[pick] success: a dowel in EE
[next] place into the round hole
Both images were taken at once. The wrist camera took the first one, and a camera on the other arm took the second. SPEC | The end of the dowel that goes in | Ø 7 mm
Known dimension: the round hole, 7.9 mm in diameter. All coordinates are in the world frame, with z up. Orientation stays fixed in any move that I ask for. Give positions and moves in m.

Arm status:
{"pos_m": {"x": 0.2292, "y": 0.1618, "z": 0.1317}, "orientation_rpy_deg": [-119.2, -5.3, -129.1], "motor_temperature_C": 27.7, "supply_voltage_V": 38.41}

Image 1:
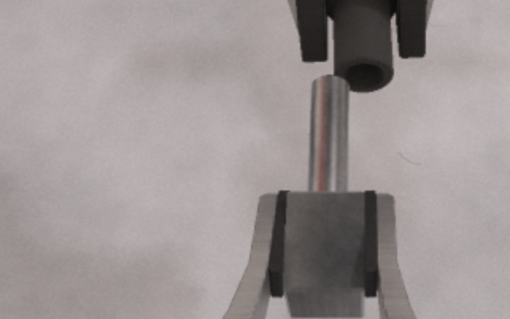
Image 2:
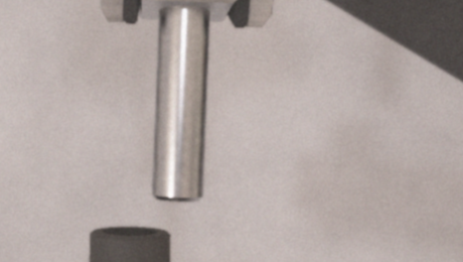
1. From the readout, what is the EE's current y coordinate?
0.1618 m
